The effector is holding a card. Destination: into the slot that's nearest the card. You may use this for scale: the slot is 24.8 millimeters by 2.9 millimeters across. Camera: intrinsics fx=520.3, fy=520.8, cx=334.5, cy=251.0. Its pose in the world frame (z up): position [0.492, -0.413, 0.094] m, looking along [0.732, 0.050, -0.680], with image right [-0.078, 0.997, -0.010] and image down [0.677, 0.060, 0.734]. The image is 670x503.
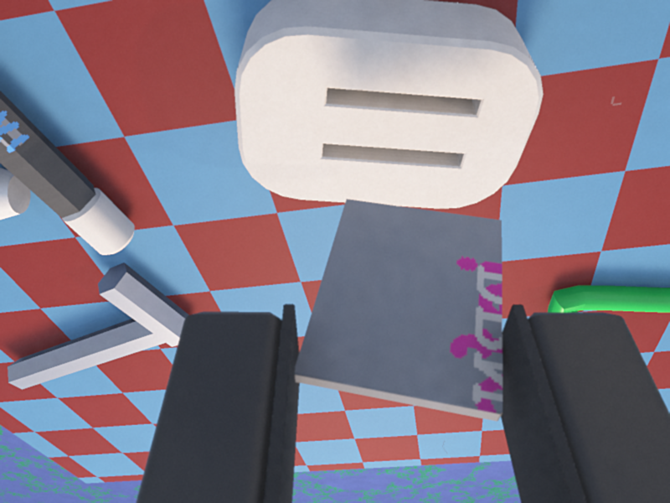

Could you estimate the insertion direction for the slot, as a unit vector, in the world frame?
[0.00, 0.00, -1.00]
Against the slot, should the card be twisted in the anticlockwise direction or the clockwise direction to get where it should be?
clockwise
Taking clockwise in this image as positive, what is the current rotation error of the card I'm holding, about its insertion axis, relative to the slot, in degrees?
-5°
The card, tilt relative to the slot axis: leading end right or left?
Right
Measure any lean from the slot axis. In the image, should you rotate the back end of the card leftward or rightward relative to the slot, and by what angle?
Rightward, 11°
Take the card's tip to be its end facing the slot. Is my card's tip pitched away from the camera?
Yes.
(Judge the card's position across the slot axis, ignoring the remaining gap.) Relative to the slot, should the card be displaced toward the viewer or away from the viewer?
Toward the viewer
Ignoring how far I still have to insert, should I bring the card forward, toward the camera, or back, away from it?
I should bring it forward.
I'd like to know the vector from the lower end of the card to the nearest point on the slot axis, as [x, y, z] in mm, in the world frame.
[0.1, -3.6, 0.0]
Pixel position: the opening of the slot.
(392, 156)
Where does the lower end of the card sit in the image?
(421, 213)
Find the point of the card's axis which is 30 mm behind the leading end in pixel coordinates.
(396, 382)
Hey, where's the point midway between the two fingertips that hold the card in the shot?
(398, 336)
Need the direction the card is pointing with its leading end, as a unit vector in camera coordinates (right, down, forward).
[0.21, -0.71, 0.67]
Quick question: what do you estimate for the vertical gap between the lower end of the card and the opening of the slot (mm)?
14.4 mm
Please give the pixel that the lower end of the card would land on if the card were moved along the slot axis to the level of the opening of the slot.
(413, 157)
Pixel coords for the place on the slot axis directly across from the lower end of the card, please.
(398, 212)
